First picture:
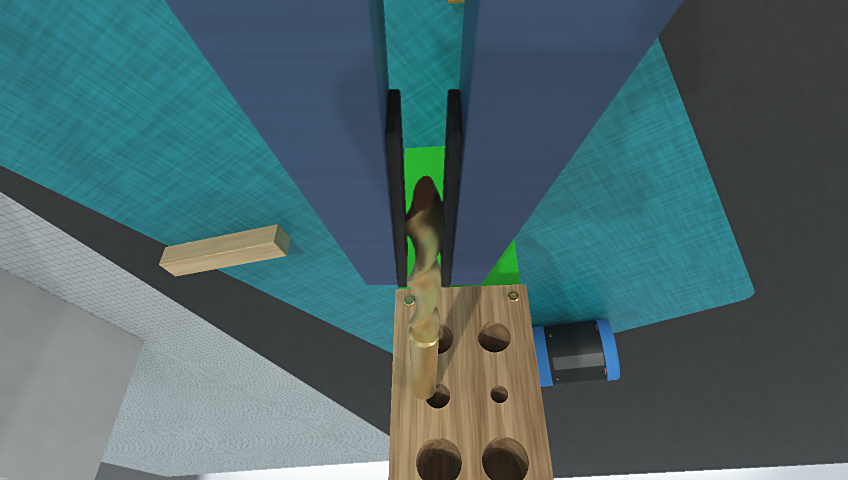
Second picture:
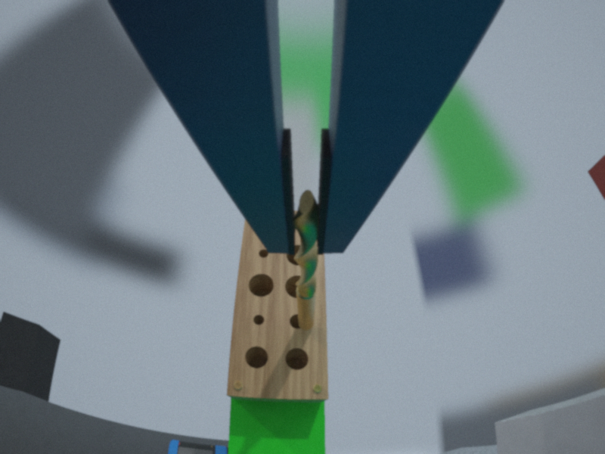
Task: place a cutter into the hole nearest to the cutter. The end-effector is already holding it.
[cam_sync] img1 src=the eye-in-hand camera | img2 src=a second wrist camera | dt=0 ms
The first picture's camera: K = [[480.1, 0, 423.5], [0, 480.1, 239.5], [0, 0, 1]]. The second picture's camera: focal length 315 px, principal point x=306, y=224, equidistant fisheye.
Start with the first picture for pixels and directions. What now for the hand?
Swing the cutter's back end 5 degrees left, pivoting on its leading end. Shift the cutter 4 mm right and 3 mm closer to the camera. Then guide it straight in.
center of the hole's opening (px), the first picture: x=437, y=395
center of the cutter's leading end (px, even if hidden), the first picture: x=423, y=388
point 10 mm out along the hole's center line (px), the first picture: x=435, y=385
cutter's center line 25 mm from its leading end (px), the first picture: x=423, y=360
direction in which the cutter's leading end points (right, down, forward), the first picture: [0.00, 0.58, 0.81]
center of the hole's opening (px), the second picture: x=297, y=321
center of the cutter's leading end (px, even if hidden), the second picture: x=306, y=323
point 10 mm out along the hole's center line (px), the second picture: x=298, y=315
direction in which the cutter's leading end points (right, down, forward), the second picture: [0.00, 0.58, 0.81]
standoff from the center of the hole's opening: 2 mm
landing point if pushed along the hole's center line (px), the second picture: x=305, y=324
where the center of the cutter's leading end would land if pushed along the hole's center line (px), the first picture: x=424, y=390
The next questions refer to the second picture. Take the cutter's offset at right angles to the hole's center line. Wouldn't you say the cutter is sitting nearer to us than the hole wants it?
Yes
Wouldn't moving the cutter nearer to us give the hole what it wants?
No
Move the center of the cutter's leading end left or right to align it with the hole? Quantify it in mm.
5 mm left
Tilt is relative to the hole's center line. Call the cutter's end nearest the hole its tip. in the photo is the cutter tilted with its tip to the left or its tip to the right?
right
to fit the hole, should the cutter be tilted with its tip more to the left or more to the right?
left
